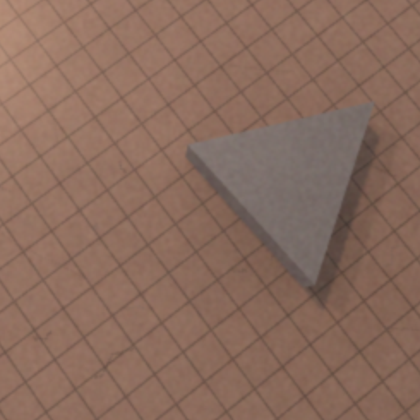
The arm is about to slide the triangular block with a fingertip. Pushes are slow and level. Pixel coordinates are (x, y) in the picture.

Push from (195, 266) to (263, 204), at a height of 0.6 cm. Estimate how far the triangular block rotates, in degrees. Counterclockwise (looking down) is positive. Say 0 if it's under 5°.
0
